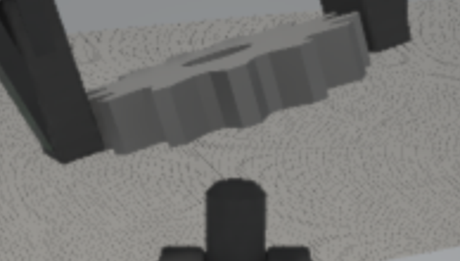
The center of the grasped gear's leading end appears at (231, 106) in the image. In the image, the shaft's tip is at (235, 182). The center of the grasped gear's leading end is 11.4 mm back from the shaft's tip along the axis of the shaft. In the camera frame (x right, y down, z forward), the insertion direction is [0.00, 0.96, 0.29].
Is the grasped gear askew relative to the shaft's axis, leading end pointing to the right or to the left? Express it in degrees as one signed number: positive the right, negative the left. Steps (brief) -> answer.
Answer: Leading end at (231, 106)
10 mm back along its center line: (213, 44)
If it were straight, that would be at (232, 42)
The difference has a component of 18.3 px to the left
At about 6.38 px/mm, that's 18.3 / 6.38 = 2.9 mm
Its rear end leans asin(2.9 / 10) = 17° that way, so its leading end points to the right
Final answer: 17
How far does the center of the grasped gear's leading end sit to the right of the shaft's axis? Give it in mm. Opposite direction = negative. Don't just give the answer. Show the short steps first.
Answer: Leading end at (231, 106), shaft at (235, 182)
Gap along the axis ≈ 11.4 mm
Pushed straight on, it lands at (231, 176)
Its miss has a component of 3.9 px to the left
Scale that way ≈ 6.22 px/mm
Offset = 3.9 / 6.22 = 0.6 mm
Final answer: -0.6
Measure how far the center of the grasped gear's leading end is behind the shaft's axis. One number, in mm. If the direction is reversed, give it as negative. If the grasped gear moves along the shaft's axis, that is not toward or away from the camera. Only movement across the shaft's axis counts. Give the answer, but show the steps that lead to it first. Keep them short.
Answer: Leading end at (231, 106), shaft at (235, 182)
Gap along the axis ≈ 11.4 mm
Pushed straight on, it lands at (231, 176)
Its miss has a component of 6.1 px away from the viewer
Scale that way ≈ 1.31 px/mm
Offset = 6.1 / 1.31 = 4.7 mm
Final answer: 4.7
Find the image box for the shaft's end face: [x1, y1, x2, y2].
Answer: [215, 178, 255, 186]
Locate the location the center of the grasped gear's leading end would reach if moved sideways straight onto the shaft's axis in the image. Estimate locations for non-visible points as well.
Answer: (235, 110)
